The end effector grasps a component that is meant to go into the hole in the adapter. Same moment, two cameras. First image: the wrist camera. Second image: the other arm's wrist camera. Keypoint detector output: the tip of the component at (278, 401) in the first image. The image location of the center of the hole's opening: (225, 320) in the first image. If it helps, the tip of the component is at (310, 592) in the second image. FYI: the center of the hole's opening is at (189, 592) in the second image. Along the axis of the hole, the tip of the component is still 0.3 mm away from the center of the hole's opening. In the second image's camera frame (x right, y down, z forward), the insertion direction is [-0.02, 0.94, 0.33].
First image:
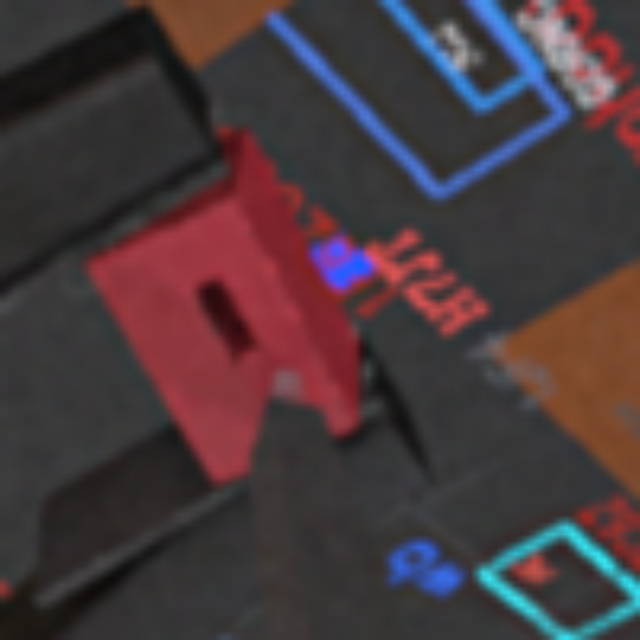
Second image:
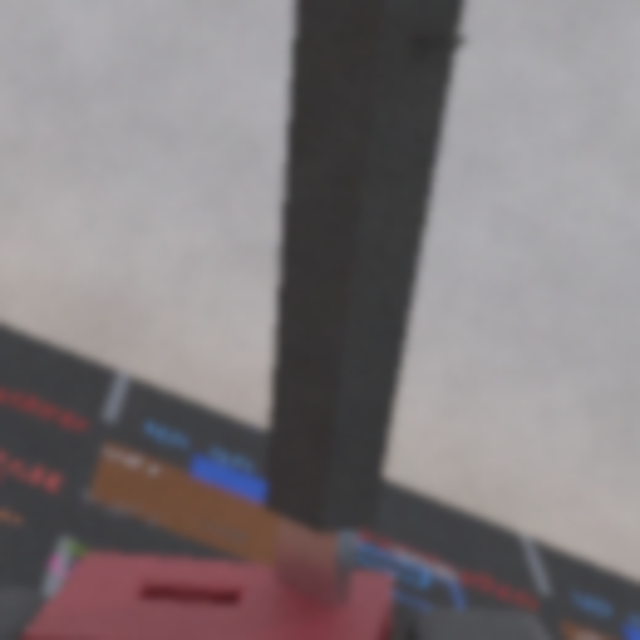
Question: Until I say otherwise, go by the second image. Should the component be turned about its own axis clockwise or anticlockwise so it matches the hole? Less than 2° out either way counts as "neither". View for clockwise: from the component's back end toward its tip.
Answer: anticlockwise
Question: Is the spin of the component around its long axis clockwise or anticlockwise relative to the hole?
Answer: clockwise
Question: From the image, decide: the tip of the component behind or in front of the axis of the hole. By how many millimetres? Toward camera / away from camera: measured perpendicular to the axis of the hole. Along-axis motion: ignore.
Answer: in front, 1.1 mm
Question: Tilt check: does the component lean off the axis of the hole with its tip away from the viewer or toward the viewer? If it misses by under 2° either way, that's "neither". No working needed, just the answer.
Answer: toward
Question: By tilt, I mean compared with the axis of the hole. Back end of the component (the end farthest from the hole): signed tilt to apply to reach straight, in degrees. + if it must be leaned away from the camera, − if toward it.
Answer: -6°
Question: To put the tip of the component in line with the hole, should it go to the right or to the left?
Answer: left
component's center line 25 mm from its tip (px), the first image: (316, 577)
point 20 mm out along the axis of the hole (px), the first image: (205, 446)
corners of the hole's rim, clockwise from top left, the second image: (144, 580), (243, 587), (235, 604), (134, 596)
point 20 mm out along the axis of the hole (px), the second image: (181, 299)
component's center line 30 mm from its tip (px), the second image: (363, 132)
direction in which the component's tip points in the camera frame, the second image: [-0.12, 0.97, 0.22]
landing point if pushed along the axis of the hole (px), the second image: (310, 596)
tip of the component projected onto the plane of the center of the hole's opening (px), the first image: (278, 399)
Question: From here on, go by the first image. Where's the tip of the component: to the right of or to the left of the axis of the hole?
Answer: right
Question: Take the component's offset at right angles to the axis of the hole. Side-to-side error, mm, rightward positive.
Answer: 5.0 mm
